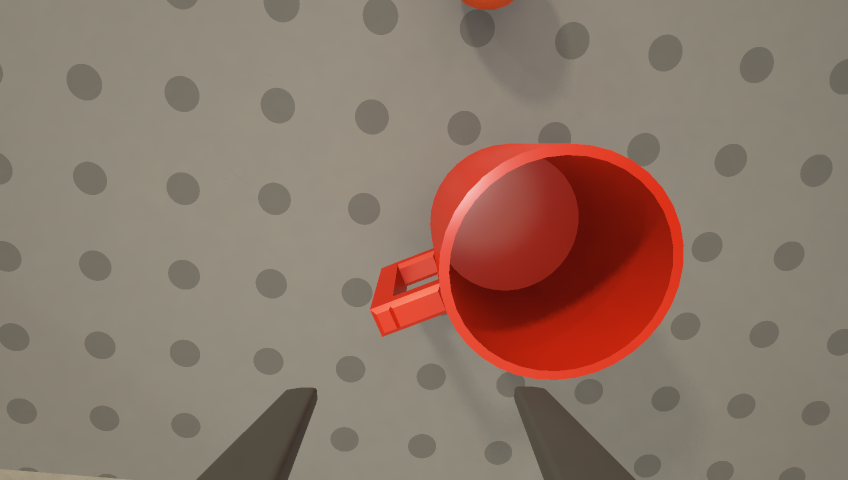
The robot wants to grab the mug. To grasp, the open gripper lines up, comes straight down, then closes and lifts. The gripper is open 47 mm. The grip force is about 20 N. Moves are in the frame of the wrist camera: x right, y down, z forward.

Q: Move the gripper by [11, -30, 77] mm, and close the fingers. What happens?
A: It's held firmly, and lifts cleanly.

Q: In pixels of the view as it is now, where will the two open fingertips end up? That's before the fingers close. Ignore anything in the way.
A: [390, 256] and [502, 256]

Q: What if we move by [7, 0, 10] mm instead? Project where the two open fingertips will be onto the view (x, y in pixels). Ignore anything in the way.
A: [353, 380] and [532, 379]

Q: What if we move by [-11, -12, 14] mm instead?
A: [291, 329] and [463, 329]
